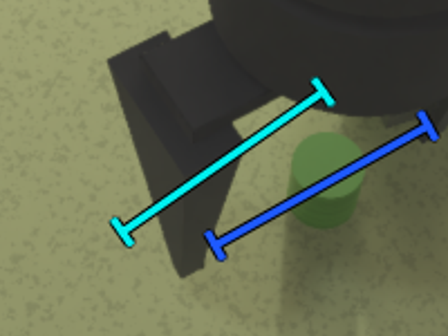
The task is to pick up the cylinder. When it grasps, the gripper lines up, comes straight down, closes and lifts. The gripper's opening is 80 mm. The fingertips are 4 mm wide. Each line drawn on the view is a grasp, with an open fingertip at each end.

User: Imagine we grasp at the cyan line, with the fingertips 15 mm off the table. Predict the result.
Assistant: The fingers miss it, and close on air.
